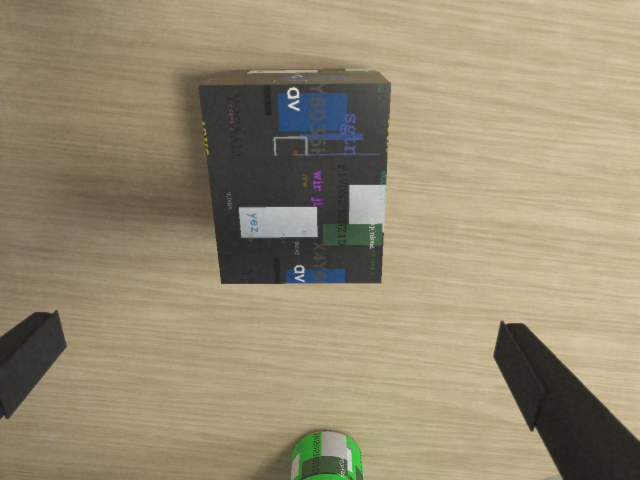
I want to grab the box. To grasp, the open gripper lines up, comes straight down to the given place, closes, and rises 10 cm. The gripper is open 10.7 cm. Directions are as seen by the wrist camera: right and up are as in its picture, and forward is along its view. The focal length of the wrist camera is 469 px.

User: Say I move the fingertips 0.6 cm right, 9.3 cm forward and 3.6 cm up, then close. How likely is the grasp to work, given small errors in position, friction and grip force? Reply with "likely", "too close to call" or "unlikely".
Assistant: too close to call

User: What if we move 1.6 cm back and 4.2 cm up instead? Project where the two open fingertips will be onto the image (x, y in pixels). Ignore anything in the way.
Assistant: (20, 147) and (525, 157)

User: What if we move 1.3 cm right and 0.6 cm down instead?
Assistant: (115, 351) and (549, 361)
